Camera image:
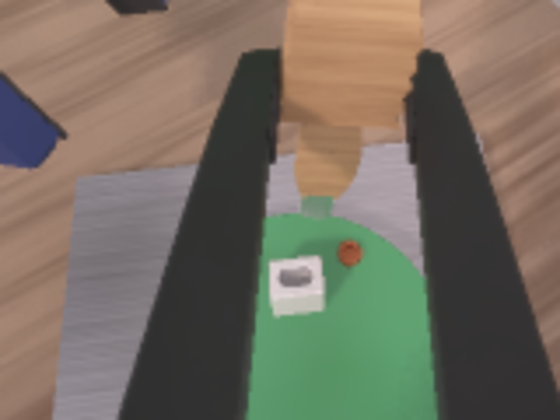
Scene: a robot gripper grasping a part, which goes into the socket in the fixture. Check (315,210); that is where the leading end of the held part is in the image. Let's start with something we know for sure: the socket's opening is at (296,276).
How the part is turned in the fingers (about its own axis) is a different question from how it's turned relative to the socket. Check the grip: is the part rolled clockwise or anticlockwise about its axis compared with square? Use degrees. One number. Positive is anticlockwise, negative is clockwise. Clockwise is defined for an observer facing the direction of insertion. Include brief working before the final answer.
Across its lower end, its midline runs from (299,209) to (332,211)
Square in the fingers, that would run from (299,209) to (332,211)
So it's rolled about 0°
Answer: 0

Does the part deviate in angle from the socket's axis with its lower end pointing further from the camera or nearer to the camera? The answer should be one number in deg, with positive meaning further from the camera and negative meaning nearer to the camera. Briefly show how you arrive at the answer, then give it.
If it were straight, the part would be seen about 25° from end-on
It's seen about 26° from end-on
Its back end leans 26 - 25 = 1° further from the camera, so its lower end points nearer to the camera
Answer: -1

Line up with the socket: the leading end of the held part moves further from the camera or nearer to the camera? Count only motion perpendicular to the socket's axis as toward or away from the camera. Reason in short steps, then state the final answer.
Lower end at (315,210), socket at (296,276)
Gap along the axis ≈ 21.5 mm
Pushed straight in, it lands at (318,254)
Its miss has a component of 19.2 px further from the camera
Scale that way ≈ 4.67 px/mm
Offset = 19.2 / 4.67 = 4.1 mm
Answer: Nearer
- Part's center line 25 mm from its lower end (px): (328,145)
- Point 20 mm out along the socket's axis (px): (292,236)
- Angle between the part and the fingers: 75°
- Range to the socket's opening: 19.8 cm
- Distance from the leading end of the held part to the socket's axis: 6.5 mm
